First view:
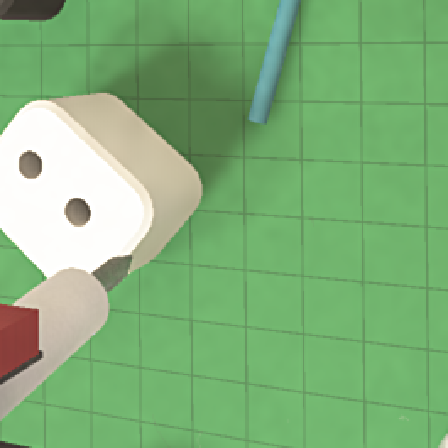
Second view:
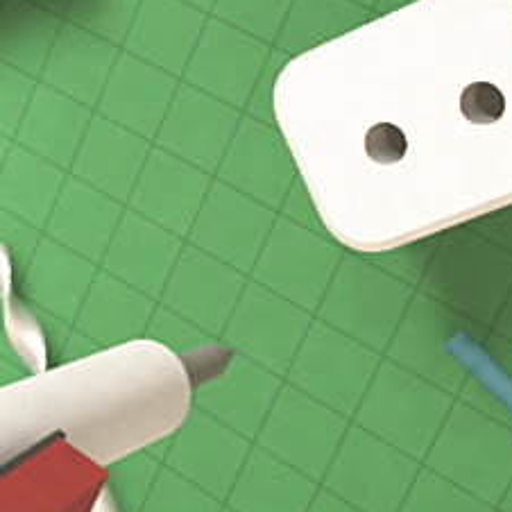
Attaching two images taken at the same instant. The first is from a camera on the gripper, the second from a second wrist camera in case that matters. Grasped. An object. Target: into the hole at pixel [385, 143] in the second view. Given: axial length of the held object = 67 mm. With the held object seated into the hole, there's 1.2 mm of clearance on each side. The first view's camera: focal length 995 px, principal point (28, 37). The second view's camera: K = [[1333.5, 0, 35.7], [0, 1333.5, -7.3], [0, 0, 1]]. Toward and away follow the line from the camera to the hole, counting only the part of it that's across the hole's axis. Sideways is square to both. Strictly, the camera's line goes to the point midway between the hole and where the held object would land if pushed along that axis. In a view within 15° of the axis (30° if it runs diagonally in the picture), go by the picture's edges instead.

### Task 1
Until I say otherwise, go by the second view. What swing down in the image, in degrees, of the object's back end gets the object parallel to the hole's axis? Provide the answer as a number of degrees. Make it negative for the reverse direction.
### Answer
5
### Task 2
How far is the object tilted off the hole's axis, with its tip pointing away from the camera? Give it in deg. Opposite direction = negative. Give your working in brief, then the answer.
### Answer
If it were straight, the object would be seen about 24° from end-on
It's seen about 27° from end-on
Its back end leans 27 - 24 = 3° farther from the camera, so its tip points closer to the camera
Answer: -3
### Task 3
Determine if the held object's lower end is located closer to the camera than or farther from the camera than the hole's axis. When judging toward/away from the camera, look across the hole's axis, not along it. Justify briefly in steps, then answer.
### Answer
The second view: tip at (231, 352), hole at (385, 143)
The first view: tip at (130, 257), hole at (77, 212)
Let g be the gap along the axis, d the offset away from the second view's camera, and s the offset downward in the second view
s ≈ 13.4 mm
In the second view it looks 28.9 mm out along the axis: 0.24 g + 0.96 d - 0.13 s = 28.9
In the first view it looks -6.0 mm out along the axis: 0.45 g - 0.53 d - 0.72 s = -6.0
Solving: g = 35.3 mm, d = 23.1 mm
Answer: farther
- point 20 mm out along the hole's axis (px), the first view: (36, 227)
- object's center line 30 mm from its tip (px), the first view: (56, 317)
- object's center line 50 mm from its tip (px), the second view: (15, 444)
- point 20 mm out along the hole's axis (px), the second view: (351, 158)
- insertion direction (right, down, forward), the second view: [0.46, 0.00, 0.89]
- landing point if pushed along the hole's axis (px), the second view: (308, 296)
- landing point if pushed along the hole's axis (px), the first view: (193, 223)
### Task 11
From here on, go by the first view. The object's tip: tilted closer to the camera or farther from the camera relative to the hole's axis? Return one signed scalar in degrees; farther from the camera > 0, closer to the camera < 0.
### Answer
-3
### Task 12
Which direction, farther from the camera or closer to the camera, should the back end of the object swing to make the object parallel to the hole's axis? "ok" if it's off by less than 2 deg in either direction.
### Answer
closer
